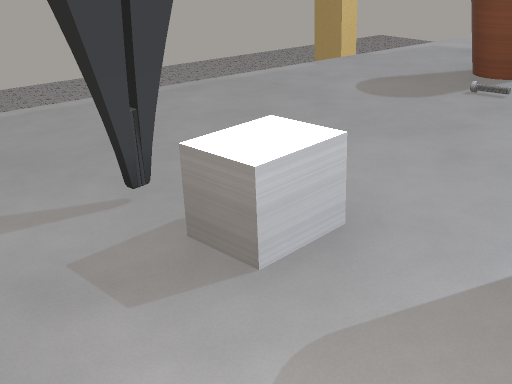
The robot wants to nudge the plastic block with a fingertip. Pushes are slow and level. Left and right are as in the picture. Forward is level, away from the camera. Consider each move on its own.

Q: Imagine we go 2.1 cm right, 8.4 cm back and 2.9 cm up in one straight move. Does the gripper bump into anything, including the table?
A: No

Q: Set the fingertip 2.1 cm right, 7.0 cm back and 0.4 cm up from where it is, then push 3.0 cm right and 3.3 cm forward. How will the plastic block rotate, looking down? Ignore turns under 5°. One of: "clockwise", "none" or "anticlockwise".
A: none

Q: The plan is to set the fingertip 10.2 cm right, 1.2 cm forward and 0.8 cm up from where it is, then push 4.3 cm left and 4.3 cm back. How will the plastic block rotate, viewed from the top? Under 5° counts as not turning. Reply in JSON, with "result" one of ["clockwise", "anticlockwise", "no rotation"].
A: {"result": "no rotation"}

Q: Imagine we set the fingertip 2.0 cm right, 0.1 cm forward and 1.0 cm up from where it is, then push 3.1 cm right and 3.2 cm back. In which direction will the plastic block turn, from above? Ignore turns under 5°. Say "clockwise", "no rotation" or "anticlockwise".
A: no rotation

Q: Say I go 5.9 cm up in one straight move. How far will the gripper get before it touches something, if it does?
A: All the way

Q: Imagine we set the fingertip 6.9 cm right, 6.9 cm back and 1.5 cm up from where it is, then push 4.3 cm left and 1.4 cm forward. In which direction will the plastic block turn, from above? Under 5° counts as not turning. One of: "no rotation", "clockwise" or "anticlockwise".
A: clockwise
